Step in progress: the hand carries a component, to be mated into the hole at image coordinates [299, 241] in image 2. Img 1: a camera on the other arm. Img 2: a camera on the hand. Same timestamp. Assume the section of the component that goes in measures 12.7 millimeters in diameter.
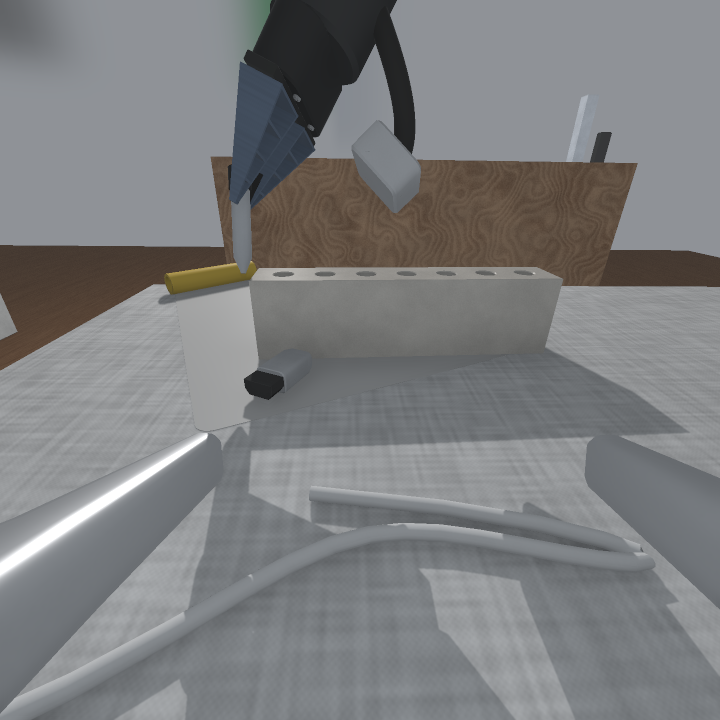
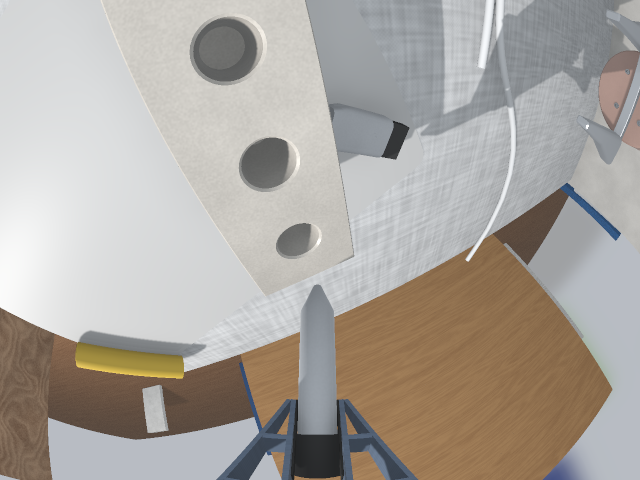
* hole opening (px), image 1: (283, 274)
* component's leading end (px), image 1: (243, 273)
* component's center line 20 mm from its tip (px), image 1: (242, 244)
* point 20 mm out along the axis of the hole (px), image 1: (281, 245)
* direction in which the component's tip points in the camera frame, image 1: [0.01, 1.00, 0.09]
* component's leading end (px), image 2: (317, 286)
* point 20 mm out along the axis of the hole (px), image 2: (322, 290)
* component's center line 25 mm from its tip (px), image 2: (317, 345)
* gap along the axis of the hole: 1 mm
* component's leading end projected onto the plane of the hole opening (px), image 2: (316, 285)
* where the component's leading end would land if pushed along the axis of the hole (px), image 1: (243, 274)
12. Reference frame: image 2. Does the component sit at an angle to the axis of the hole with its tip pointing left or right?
right
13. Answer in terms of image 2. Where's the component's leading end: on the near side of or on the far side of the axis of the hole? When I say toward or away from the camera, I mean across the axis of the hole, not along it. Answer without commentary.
far side
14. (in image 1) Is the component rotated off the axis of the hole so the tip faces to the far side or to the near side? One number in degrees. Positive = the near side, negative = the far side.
21
